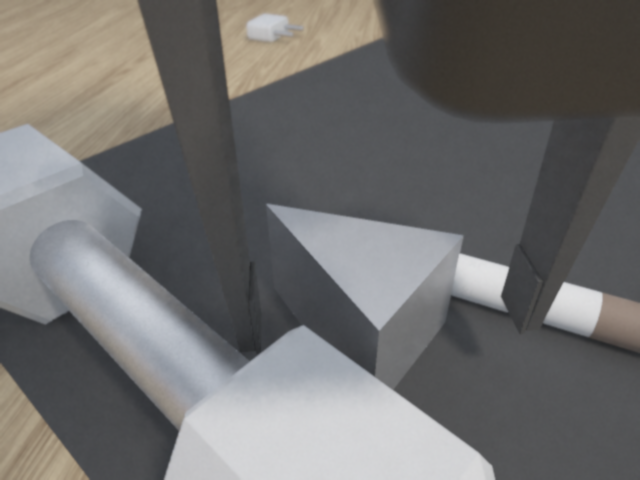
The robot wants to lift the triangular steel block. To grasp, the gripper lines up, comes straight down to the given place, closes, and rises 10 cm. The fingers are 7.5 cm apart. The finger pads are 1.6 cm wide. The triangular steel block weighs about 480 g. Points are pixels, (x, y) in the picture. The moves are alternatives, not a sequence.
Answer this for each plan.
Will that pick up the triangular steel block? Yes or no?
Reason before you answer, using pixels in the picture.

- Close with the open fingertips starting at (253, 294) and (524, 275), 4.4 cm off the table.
Way in: clear.
Between the pads: nothing. They close 0.4 cm short of it.
Answer: No

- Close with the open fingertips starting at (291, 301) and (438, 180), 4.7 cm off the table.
Way in: clear.
Between the pads: nothing. They close 0.6 cm short of it.
Answer: No
